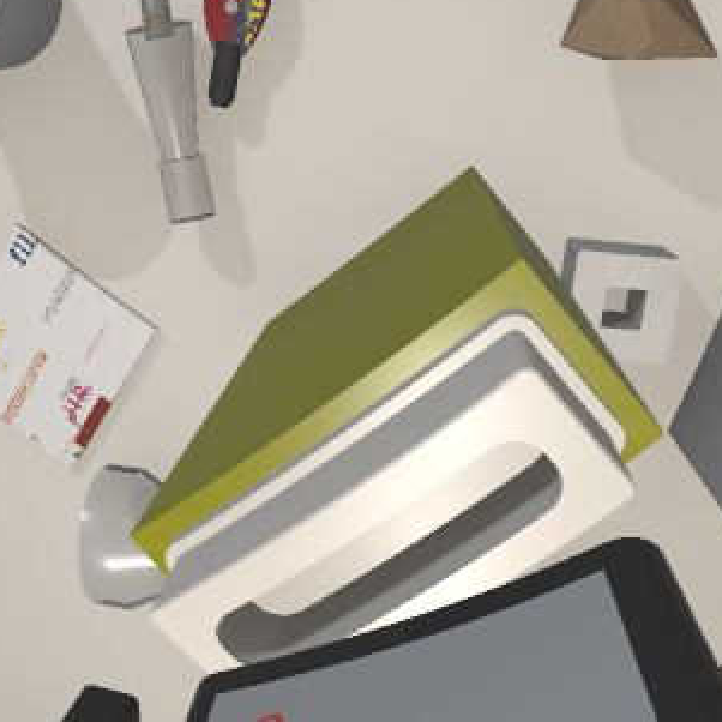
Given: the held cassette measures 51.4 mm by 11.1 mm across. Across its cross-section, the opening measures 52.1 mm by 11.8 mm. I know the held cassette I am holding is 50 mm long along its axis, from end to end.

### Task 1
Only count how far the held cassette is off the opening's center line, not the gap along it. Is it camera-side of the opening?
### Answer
Yes.

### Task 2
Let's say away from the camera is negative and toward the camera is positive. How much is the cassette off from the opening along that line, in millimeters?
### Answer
+4.1 mm

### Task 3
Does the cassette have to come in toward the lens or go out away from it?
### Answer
out

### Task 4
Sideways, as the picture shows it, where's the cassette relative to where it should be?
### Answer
Too far right

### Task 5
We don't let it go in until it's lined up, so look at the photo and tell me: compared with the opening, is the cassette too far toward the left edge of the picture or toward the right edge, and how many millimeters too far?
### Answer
Toward the right edge, 5.4 mm

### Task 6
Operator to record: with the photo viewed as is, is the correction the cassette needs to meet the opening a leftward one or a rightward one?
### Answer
Leftward

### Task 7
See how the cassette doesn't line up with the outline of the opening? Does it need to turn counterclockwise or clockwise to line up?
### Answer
counterclockwise
